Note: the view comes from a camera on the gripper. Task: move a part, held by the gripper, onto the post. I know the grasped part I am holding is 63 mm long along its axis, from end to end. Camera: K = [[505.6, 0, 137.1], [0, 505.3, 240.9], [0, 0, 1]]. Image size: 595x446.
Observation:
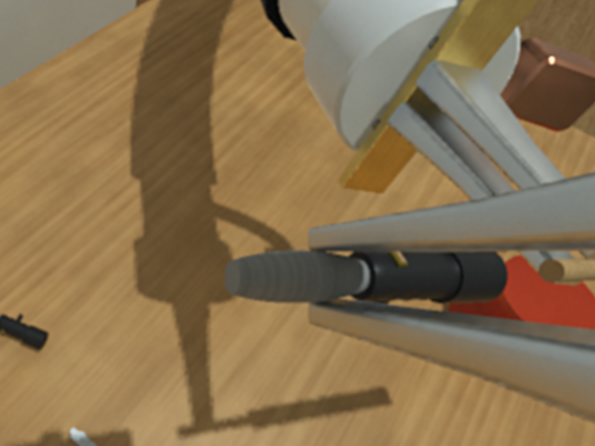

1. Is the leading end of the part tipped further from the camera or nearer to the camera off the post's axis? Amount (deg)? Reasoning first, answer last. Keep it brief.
Leading end at [481, 274]
50 mm back along its center line: [290, 276]
If it were straight, that would be at [304, 281]
The difference has a component of 14.3 px further from the camera
At about 3.23 px/mm, that's 14.3 / 3.23 = 4.4 mm
Its rear end leans asin(4.4 / 50) = 5° that way, so its leading end points nearer to the camera
So: nearer, 5 deg
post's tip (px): [551, 270]
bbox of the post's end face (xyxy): [538, 259, 564, 282]
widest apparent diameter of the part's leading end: 56 px
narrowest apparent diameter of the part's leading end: 51 px
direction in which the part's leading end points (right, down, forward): [0.96, 0.01, 0.27]
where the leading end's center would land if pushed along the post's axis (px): [551, 270]
